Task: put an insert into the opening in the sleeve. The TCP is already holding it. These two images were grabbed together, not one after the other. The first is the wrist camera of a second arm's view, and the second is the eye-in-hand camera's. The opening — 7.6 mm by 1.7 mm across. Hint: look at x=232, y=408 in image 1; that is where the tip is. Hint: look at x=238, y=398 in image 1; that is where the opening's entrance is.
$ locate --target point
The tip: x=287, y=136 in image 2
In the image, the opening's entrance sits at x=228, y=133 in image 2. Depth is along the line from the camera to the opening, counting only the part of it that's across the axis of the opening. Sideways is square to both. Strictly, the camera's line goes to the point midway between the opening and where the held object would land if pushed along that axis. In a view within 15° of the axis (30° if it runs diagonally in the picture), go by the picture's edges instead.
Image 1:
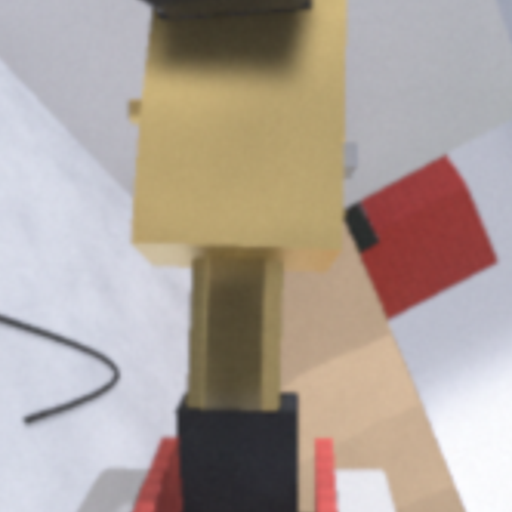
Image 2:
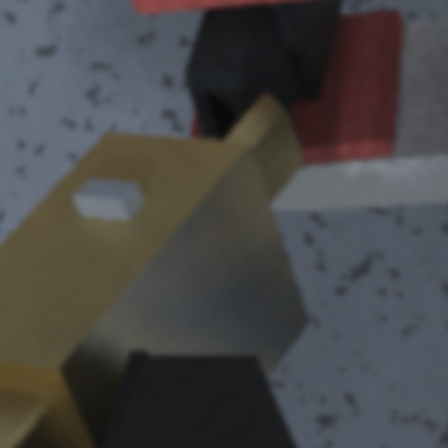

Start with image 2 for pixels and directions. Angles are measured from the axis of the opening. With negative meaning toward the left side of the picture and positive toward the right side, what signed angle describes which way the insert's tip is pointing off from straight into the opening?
+17.4°
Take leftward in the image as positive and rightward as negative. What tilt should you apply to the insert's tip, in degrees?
17.4°
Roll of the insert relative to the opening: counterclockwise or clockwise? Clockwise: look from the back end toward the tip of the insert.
counterclockwise
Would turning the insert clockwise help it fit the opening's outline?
Yes.
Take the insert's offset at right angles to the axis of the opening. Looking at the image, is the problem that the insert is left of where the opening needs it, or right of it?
It's right of it.
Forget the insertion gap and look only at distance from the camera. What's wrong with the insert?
Too close to the camera.
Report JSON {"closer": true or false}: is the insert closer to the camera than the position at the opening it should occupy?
{"closer": true}
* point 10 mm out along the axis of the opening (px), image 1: x=234, y=281
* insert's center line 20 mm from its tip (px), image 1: x=242, y=159
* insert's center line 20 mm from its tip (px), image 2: x=152, y=298
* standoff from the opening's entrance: 0.8 mm
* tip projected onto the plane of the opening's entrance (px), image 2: x=289, y=129
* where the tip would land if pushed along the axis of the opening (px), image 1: x=232, y=418
